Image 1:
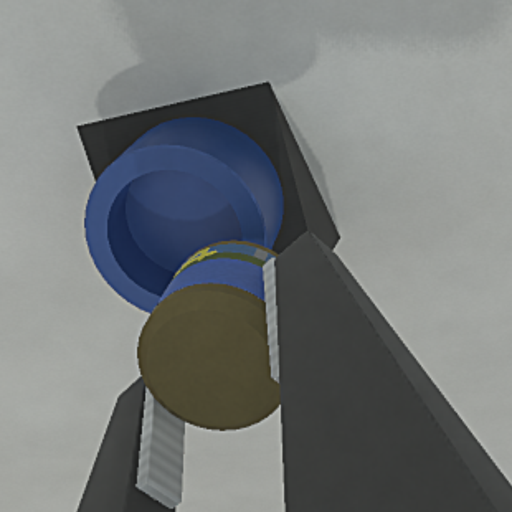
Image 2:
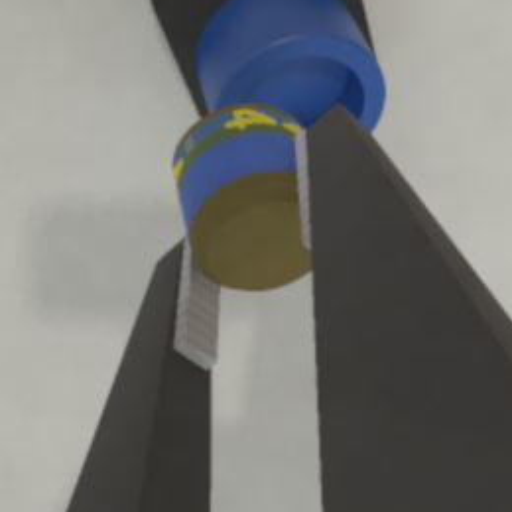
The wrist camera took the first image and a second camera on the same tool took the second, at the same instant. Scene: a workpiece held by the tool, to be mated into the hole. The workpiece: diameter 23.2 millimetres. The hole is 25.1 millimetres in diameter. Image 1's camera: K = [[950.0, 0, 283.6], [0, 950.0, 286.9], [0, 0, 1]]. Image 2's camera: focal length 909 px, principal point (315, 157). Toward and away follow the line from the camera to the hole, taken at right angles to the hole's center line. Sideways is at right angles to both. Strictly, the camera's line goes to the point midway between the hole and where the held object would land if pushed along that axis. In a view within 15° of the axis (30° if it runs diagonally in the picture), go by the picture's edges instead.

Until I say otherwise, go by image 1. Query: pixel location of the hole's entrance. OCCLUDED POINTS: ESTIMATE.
(174, 236)
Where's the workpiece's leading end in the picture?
(241, 301)
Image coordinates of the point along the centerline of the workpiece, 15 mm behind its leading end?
(223, 342)
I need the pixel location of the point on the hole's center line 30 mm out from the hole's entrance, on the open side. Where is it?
(124, 307)
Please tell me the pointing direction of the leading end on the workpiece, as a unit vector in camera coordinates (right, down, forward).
[0.15, -0.41, 0.90]
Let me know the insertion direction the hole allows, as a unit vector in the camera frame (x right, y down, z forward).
[0.15, -0.41, 0.90]
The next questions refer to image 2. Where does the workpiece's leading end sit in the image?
(238, 151)
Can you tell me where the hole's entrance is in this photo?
(302, 111)
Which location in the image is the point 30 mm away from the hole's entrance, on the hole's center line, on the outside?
(348, 218)
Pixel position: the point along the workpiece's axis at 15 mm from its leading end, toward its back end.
(257, 210)
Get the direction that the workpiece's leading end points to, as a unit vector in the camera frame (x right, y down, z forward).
[-0.26, -0.63, 0.73]
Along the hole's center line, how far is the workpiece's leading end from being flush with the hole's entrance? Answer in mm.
14 mm
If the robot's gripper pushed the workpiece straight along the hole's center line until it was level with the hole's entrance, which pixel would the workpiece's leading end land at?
(222, 101)
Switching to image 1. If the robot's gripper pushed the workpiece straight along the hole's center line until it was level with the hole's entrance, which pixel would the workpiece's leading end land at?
(257, 267)
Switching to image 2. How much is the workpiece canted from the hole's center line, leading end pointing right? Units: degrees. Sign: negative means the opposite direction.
0
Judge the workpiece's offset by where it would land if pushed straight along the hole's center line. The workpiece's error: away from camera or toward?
Toward the camera.
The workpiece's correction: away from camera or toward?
Away from the camera.
